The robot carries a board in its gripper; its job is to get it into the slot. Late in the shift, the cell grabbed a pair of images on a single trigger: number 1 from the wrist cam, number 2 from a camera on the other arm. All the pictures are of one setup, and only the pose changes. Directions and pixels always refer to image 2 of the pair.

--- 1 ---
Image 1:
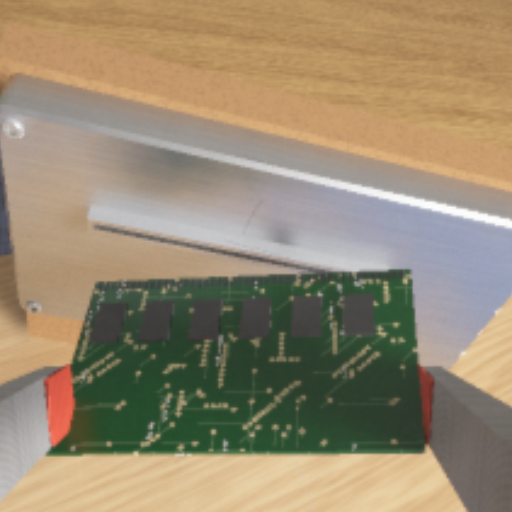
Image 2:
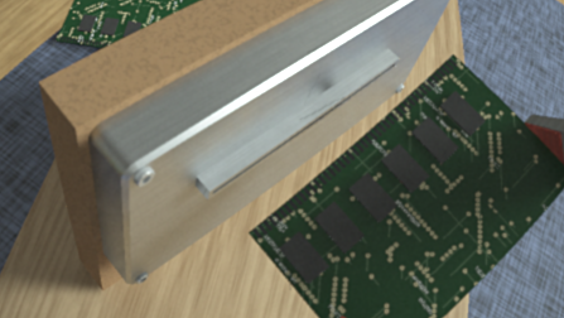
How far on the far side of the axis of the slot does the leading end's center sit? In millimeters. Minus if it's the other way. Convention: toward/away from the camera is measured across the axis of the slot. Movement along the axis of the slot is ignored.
-5.8
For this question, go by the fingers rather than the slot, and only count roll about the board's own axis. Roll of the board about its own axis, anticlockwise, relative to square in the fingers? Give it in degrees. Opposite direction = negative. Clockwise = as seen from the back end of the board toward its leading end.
6
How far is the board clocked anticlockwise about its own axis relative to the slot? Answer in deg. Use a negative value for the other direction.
21
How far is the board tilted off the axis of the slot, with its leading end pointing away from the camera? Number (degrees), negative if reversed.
2
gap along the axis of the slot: 16.1 mm

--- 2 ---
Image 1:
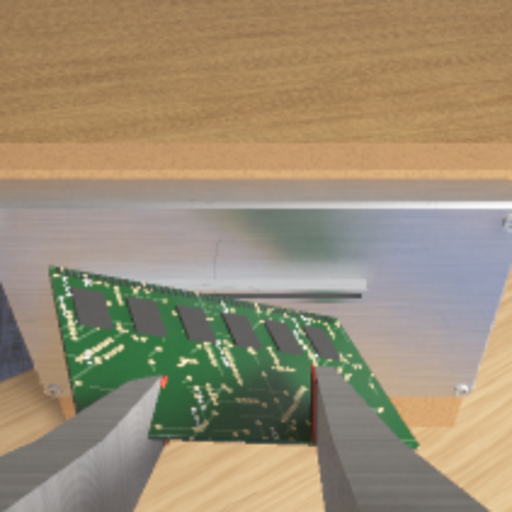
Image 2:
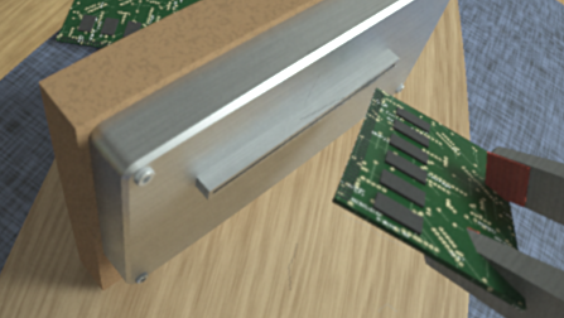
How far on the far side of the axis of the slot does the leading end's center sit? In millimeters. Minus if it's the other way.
-8.9
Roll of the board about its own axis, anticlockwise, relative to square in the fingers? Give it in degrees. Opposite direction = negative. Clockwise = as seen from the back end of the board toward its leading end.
-27
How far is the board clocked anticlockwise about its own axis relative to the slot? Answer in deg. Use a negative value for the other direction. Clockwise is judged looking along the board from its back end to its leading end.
-27
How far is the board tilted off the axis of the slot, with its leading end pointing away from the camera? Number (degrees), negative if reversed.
-14
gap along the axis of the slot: 15.0 mm

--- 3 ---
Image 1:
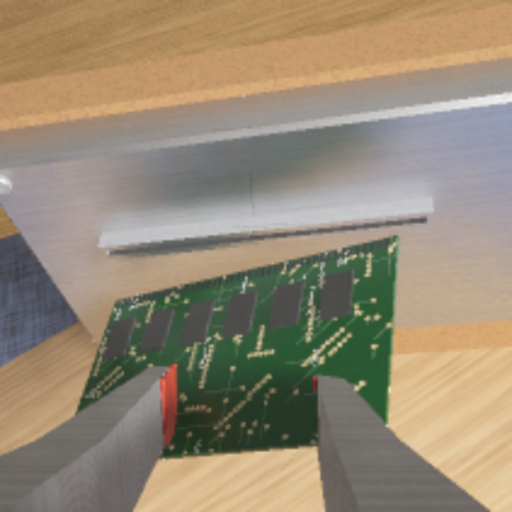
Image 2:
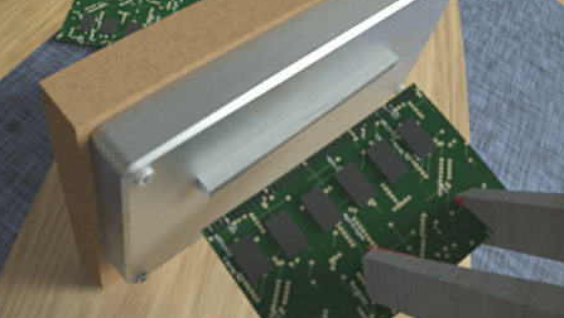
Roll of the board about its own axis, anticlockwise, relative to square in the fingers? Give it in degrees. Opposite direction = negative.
26
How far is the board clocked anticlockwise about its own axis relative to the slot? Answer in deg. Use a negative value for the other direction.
16
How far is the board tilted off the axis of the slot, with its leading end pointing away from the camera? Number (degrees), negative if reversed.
3
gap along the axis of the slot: 7.1 mm
